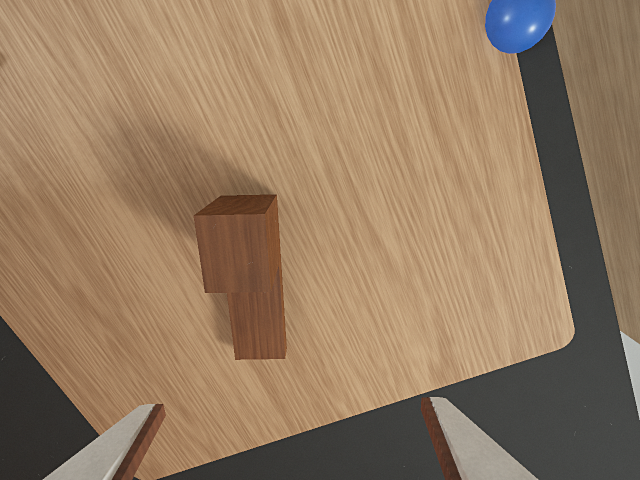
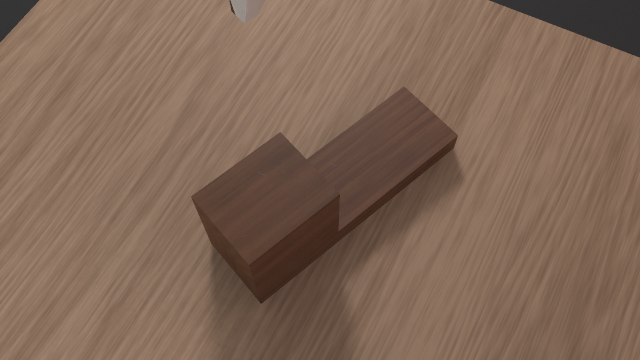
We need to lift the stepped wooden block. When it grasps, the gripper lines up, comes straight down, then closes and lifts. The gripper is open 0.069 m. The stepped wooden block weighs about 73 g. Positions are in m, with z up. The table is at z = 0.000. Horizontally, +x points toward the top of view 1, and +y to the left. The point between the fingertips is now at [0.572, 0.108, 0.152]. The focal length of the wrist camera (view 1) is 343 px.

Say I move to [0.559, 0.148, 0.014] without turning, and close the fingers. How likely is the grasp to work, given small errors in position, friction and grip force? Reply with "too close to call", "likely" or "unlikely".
likely

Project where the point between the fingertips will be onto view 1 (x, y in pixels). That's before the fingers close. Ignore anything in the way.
[249, 258]

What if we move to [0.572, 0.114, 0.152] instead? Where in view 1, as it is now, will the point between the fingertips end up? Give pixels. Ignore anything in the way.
[268, 405]

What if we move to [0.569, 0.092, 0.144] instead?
[348, 393]
